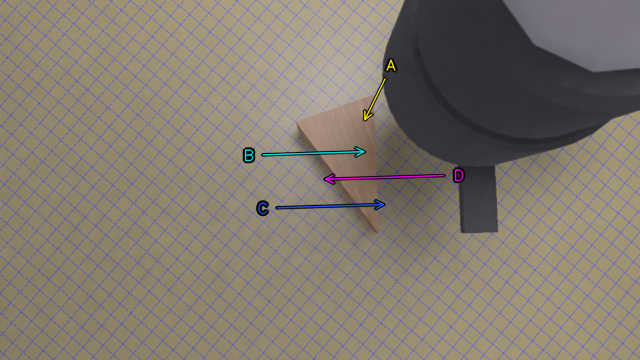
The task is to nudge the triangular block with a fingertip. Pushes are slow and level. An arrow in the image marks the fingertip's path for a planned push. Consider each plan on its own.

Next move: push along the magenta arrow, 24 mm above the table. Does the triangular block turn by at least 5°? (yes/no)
yes

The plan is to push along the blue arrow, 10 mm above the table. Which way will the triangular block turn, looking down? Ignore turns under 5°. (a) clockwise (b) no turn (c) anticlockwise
c
